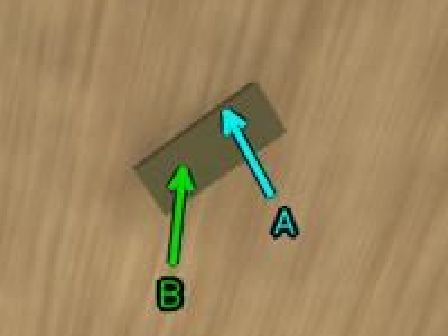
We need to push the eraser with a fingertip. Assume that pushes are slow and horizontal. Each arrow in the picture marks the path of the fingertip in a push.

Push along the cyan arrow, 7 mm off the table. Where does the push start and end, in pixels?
From (270, 194) to (226, 112)

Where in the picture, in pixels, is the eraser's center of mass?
(207, 150)

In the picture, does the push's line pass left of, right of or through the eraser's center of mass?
Right of it

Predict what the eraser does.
It slides, and turns counterclockwise by about 45° (seen from above).
